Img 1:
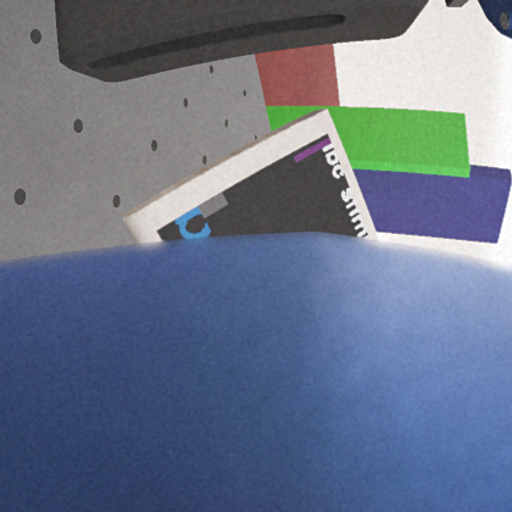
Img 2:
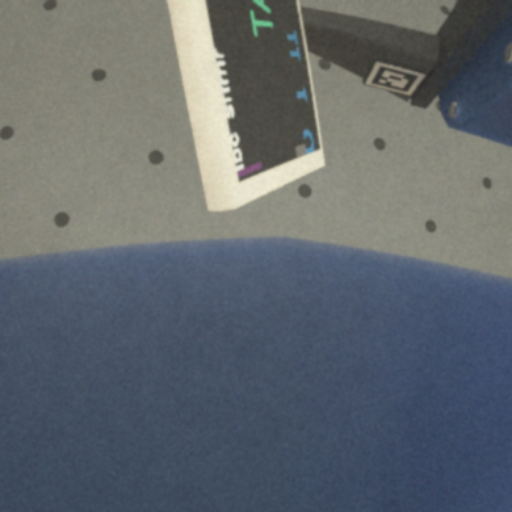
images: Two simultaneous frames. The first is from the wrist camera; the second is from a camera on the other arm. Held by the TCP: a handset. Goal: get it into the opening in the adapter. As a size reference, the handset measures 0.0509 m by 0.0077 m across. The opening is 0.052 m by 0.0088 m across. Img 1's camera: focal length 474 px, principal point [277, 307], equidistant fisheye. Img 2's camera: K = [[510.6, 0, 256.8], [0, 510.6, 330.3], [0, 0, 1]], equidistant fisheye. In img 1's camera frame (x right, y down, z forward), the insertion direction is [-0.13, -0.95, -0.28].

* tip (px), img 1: [230, 155]
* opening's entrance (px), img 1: [210, 38]
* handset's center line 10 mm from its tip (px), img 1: [250, 197]
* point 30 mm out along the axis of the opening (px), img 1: [231, 186]
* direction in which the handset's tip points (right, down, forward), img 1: [-0.40, -0.80, -0.44]
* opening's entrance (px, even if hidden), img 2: [297, 280]
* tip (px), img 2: [274, 183]
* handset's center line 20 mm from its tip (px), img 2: [261, 104]
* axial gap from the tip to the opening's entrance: 23.6 mm
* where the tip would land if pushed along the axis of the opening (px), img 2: [270, 279]
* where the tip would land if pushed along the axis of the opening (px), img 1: [214, 47]
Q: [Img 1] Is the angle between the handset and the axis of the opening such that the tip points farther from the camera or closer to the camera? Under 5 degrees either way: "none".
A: closer
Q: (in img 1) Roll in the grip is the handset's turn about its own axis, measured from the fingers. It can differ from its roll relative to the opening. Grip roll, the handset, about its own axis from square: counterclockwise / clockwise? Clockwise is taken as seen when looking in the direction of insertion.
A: clockwise
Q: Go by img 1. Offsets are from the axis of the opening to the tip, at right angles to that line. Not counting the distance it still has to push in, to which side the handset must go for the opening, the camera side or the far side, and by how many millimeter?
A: To the camera side, 6.8 mm.
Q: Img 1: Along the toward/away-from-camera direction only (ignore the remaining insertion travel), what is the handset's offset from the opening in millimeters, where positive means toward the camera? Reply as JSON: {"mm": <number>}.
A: {"mm": -6.8}
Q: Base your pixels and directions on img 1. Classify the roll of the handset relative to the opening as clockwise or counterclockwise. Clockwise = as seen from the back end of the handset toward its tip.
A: clockwise
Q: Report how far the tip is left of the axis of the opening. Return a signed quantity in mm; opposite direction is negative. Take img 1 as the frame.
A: -0.6
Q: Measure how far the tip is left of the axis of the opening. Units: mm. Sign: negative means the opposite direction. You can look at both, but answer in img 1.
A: -0.6
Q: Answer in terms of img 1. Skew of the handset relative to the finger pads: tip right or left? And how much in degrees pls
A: 24 degrees left
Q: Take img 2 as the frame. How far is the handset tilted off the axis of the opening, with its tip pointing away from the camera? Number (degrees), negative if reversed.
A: 16
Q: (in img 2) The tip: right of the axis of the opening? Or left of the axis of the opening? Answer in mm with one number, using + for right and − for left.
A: -6.8
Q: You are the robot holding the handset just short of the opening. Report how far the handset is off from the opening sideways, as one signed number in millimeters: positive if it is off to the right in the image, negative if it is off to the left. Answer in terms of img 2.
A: -6.8 mm
